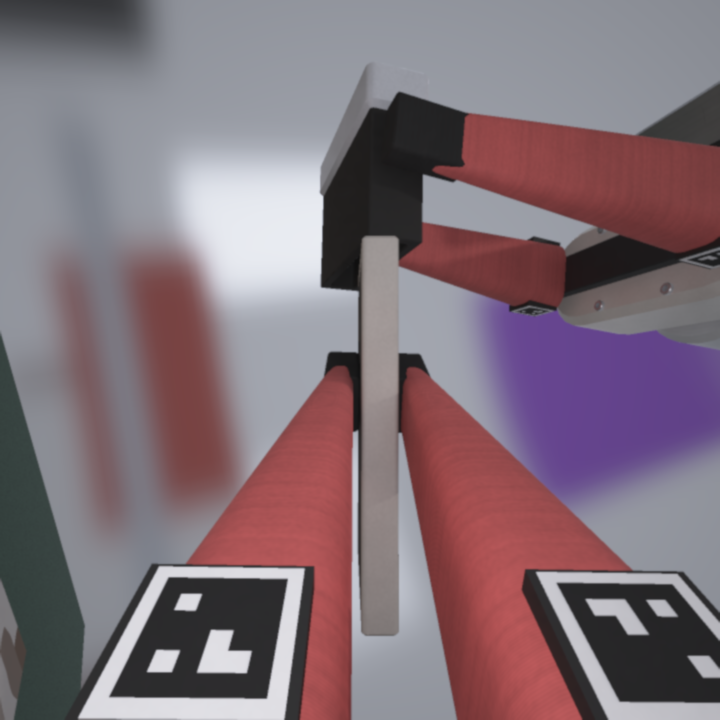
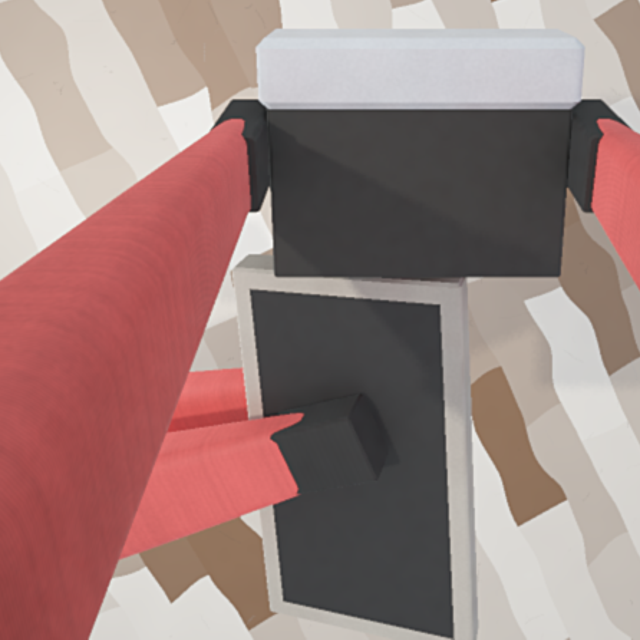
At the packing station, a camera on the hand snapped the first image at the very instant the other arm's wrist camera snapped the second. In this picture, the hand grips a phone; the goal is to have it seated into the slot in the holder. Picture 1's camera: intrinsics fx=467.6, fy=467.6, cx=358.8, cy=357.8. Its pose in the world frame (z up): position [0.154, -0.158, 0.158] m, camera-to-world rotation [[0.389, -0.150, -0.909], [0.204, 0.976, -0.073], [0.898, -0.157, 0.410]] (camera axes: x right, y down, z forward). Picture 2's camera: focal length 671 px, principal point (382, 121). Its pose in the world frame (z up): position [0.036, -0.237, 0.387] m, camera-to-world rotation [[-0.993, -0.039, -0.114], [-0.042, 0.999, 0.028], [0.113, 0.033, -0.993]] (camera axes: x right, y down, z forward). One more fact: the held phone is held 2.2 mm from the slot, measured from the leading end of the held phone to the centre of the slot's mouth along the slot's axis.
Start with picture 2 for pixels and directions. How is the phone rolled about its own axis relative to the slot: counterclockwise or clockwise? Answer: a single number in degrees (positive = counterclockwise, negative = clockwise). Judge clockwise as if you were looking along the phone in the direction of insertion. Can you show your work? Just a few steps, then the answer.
Across its tip, its midline runs from (241, 260) to (461, 275)
Matched to the slot, that would run from (230, 273) to (462, 261)
So it's rolled about 16° counterclockwise
Answer: 16

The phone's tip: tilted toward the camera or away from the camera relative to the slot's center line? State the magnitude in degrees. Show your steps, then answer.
Tip at (346, 267)
50 mm back along its center line: (359, 450)
If it were straight, that would be at (348, 445)
The difference has a component of 5.4 px toward the camera
At about 2.84 px/mm, that's 5.4 / 2.84 = 1.9 mm
Its rear end leans asin(1.9 / 50) = 2° that way, so its tip points away from the camera
Answer: away, 2 degrees

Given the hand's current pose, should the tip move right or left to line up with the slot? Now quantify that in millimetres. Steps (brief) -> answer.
Tip at (346, 267), slot at (415, 261)
Gap along the axis ≈ 2.2 mm
Pushed straight in, it lands at (345, 258)
Its miss has a component of 69.7 px left
Scale that way ≈ 4.24 px/mm
Offset = 69.7 / 4.24 = 16.4 mm
Answer: right, 16.4 mm

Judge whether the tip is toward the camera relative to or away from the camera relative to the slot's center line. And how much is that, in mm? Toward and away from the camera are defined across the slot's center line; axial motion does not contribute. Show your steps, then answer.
Picture 2: tip at (346, 267), slot at (415, 261)
Picture 1: tip at (374, 261), slot at (362, 269)
Let g be the gap along the axis, d the offset away from picture 2's camera, and s the offset to the right in picture 2
s ≈ -16.4 mm
In picture 2 it looks 1.9 mm out along the axis: 0.9 g - 0.44 d - 0.03 s = 1.9
In picture 1 it looks 3.7 mm across the axis (right is positive): -0.95 d - 0.3 s = 3.7
Solving: g = 2.2 mm, d = 1.3 mm
Answer: away, 1.3 mm

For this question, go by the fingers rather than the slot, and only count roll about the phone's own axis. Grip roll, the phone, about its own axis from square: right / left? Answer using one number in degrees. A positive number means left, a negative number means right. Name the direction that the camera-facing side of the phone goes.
0
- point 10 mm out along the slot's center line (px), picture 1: (362, 296)
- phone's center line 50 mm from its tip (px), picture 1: (374, 418)
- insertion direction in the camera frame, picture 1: [0.02, -0.99, 0.10]
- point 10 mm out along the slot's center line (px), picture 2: (415, 299)
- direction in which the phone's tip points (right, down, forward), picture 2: [-0.06, -0.98, -0.21]
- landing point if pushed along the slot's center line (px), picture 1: (374, 254)

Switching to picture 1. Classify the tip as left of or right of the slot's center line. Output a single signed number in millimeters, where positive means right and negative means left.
3.9

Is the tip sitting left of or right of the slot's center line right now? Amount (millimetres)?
right, 3.9 mm
